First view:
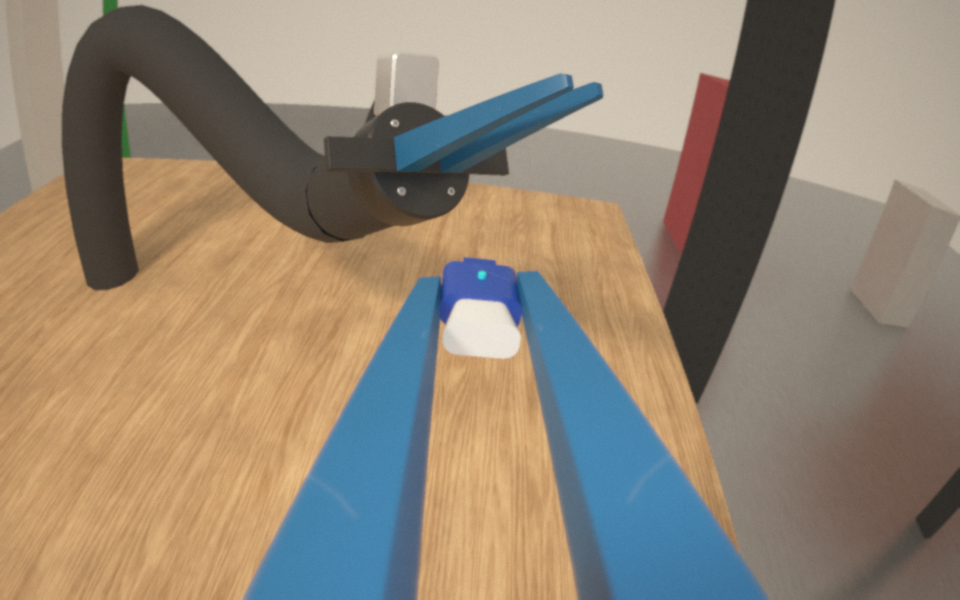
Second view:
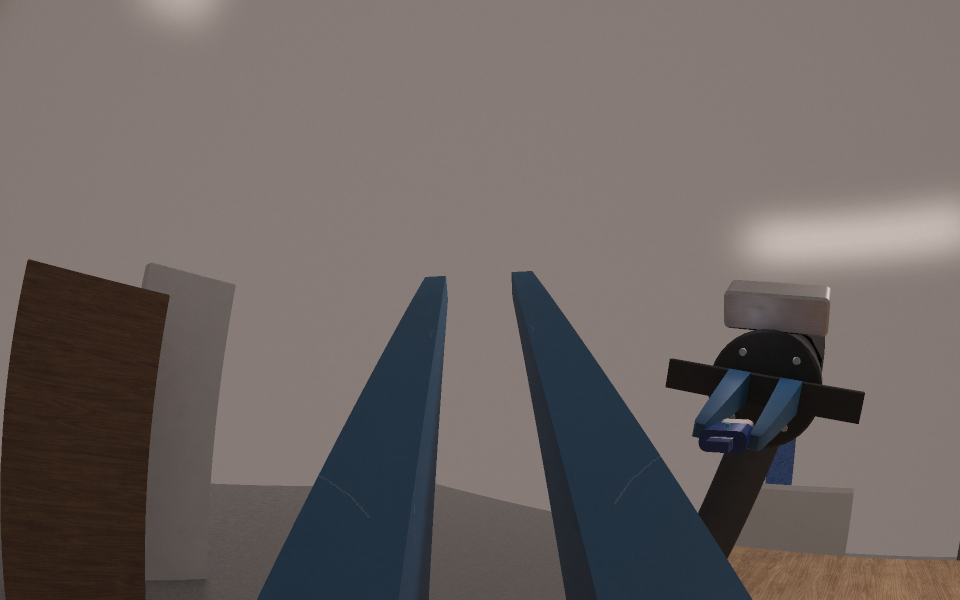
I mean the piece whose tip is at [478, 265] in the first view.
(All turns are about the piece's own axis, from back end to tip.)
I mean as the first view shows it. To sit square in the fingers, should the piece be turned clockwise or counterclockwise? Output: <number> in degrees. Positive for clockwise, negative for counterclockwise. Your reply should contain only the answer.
-9
